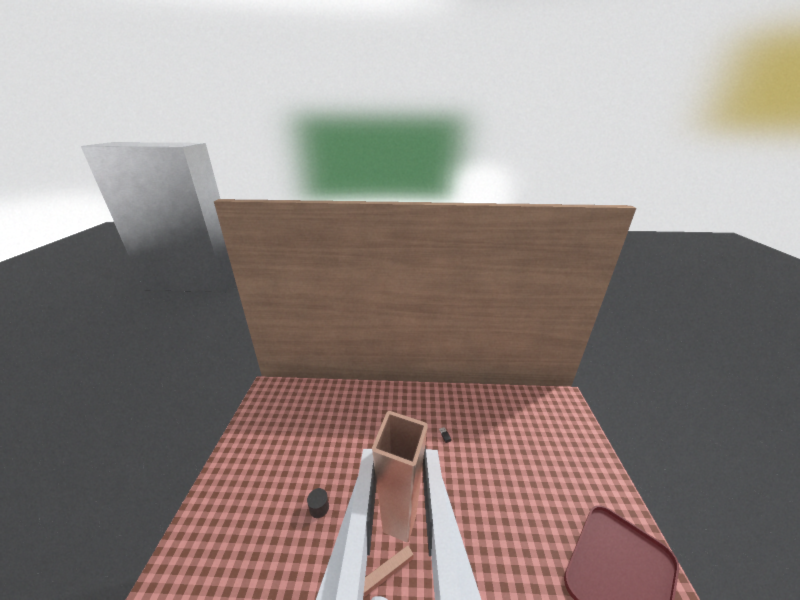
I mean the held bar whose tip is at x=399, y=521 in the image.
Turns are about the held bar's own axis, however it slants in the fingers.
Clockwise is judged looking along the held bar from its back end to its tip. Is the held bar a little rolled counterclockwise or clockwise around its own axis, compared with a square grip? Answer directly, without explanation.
clockwise
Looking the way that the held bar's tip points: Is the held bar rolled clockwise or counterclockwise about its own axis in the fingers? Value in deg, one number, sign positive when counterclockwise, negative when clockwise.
-19
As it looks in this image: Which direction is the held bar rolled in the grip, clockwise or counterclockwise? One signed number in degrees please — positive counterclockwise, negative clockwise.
-19
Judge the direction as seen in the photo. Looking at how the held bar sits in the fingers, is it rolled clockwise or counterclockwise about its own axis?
clockwise
